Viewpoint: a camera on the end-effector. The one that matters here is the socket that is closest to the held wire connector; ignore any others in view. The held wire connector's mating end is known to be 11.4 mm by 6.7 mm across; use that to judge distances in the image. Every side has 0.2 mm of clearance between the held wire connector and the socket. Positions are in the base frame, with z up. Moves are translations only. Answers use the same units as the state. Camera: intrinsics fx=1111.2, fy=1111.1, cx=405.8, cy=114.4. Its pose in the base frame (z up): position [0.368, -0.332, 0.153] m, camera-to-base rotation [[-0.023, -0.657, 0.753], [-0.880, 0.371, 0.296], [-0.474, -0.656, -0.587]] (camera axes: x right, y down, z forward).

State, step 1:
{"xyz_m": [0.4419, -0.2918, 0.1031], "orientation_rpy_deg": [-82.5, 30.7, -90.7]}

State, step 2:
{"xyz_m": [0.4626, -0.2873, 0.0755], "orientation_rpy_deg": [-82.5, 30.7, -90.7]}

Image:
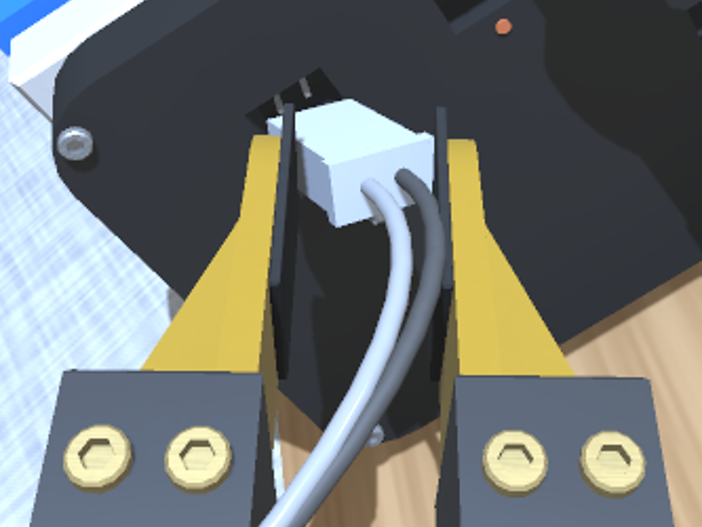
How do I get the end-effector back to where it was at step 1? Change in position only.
[-0.0207, -0.0045, 0.0276]
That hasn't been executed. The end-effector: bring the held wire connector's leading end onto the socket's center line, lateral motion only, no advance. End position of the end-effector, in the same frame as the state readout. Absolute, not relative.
[0.4623, -0.2862, 0.0748]
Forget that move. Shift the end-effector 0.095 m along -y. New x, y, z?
[0.4626, -0.3823, 0.0755]
